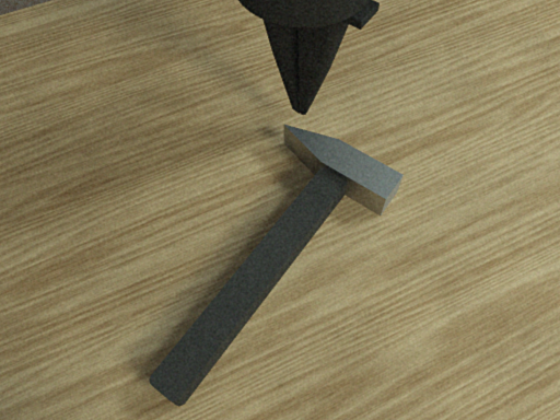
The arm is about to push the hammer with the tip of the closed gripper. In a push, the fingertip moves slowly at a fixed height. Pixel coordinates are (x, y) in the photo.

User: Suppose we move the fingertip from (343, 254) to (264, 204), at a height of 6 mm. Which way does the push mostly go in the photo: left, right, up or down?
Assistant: left

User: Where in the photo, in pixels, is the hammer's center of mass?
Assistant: (337, 180)

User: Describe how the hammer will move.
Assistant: It slides, and turns clockwise by about 40° (seen from above).
